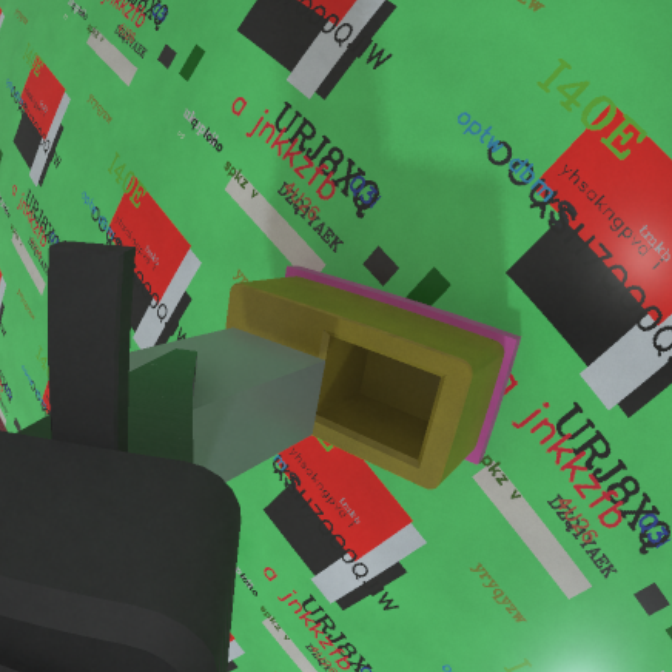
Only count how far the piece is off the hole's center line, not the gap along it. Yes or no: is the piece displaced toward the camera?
No

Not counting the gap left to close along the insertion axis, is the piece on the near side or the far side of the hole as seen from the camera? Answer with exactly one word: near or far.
far

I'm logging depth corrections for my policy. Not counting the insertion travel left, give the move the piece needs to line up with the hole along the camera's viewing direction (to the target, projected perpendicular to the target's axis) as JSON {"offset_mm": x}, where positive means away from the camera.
{"offset_mm": -24.8}

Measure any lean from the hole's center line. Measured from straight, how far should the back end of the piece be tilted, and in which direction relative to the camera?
2°, away from the camera

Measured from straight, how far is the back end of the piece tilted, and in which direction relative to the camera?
2°, toward the camera

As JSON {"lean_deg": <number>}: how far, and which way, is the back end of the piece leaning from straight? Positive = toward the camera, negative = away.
{"lean_deg": 2}

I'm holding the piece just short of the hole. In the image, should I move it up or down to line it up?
down

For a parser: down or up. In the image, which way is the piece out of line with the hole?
up
